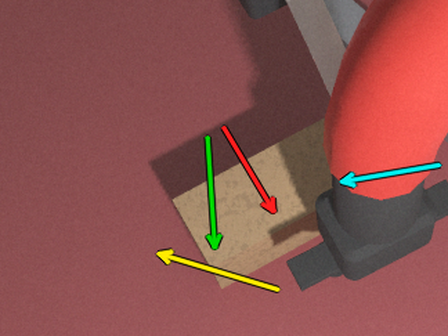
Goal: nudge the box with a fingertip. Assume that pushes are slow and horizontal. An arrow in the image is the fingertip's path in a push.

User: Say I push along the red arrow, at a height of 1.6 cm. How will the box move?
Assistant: It slides along with almost no turn.
